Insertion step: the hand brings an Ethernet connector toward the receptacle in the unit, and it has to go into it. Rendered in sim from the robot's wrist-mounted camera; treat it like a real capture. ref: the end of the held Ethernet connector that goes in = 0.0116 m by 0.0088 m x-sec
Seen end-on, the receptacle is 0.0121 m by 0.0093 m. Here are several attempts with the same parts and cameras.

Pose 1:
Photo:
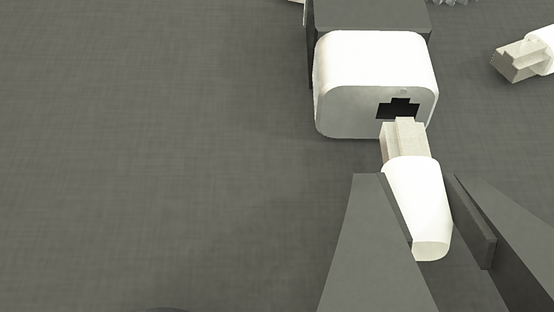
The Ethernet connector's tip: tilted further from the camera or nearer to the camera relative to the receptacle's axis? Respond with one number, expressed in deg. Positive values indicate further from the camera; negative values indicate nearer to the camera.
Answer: 0

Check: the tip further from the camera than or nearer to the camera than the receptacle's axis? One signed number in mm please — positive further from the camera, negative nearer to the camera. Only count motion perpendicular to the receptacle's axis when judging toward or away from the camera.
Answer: 0.0

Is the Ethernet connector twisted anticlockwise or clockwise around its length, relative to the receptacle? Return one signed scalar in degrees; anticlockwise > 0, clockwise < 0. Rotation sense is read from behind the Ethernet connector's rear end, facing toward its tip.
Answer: 0

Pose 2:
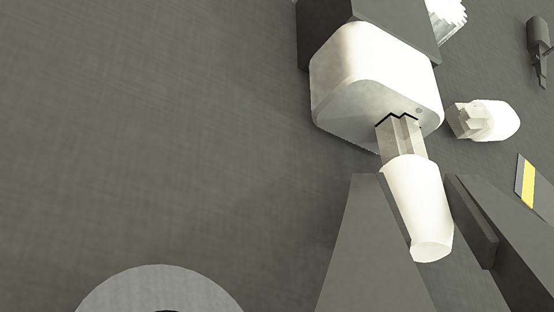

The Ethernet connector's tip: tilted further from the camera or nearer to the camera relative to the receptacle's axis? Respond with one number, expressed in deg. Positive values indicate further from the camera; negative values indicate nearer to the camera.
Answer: -2

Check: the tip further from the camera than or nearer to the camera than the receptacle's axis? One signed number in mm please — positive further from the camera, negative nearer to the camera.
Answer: -0.1

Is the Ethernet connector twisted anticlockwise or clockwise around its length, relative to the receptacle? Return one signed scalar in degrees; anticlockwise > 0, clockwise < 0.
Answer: 0

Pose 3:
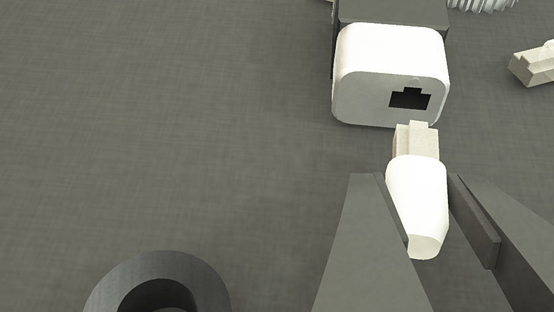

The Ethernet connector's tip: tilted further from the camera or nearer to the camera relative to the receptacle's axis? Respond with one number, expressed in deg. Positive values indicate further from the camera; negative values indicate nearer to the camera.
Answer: 4

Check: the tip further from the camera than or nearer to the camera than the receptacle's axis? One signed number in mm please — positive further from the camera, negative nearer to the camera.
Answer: -2.1

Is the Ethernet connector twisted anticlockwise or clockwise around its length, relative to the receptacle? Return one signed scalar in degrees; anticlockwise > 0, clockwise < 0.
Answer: 0
